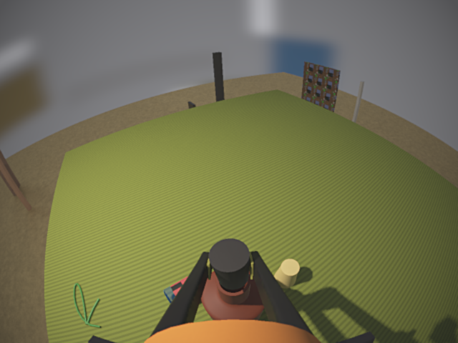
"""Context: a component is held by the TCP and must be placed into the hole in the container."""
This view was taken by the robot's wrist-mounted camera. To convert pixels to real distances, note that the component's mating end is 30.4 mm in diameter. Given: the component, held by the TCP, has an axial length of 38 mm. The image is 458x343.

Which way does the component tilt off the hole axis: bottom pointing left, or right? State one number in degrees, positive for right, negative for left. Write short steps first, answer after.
Bottom at (233, 275)
30 mm back along its center line: (229, 259)
If it were straight, that would be at (232, 262)
The difference has a component of 2.0 px left
At about 1.24 px/mm, that's 2.0 / 1.24 = 1.6 mm
Its top leans asin(1.6 / 30) = 3° that way, so its bottom points right
Answer: 3
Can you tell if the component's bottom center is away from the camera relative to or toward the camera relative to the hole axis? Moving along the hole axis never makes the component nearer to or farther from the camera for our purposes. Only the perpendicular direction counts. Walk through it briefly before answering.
Bottom at (233, 275), hole at (233, 279)
Gap along the axis ≈ 29.3 mm
Pushed straight in, it lands at (234, 286)
Its miss has a component of 6.4 px toward the camera
Scale that way ≈ 0.85 px/mm
Offset = 6.4 / 0.85 = 7.5 mm
Answer: Toward
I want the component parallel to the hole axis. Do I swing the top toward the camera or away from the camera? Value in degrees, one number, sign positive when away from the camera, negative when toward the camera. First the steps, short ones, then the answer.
If it were straight, the component would be seen about 22° from end-on
It's seen about 27° from end-on
Its top leans 27 - 22 = 5° away from the camera, so its bottom points toward the camera
Answer: -5
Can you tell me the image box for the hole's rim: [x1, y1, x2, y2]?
[218, 267, 247, 292]
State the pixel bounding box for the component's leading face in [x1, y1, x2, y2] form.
[217, 263, 248, 289]
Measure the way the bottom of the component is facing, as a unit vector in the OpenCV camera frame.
[0.11, 0.83, 0.56]
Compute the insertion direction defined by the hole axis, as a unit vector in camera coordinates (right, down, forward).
[0.05, 0.78, 0.62]
